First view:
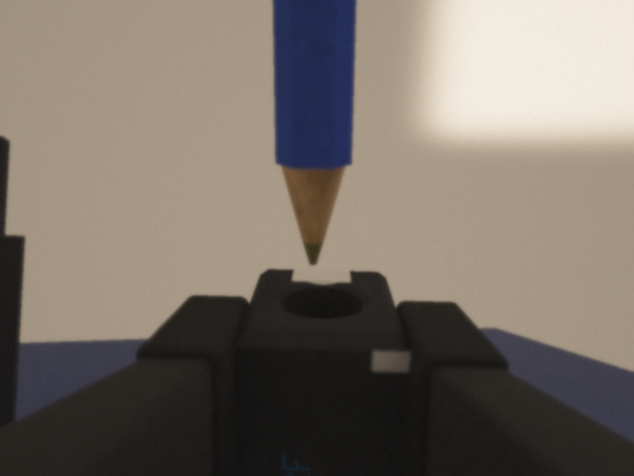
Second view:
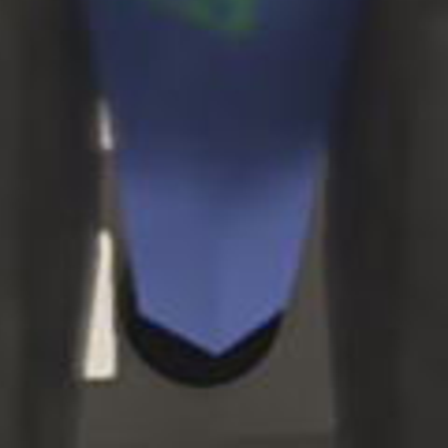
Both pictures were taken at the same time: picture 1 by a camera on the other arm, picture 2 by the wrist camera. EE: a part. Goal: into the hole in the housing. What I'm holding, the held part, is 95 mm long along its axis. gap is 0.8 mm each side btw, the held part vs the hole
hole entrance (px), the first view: (322, 297)
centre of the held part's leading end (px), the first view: (312, 264)
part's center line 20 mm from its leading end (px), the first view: (313, 120)
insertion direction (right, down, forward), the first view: [-0.02, 0.96, 0.27]
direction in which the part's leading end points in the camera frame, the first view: [-0.01, 0.96, 0.28]
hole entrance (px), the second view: (201, 294)
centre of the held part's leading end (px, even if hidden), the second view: (210, 302)
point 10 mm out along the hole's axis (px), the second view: (200, 266)
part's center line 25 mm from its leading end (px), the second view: (211, 228)
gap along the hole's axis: 5 mm
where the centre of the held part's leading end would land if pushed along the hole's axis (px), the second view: (209, 316)
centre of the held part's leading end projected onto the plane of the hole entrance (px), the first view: (312, 298)

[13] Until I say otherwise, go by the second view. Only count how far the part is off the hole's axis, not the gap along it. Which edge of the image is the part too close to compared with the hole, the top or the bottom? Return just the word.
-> bottom

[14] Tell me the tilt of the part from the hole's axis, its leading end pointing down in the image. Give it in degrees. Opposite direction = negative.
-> -1

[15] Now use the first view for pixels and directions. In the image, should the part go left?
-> No

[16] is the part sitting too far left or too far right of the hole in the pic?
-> too far left
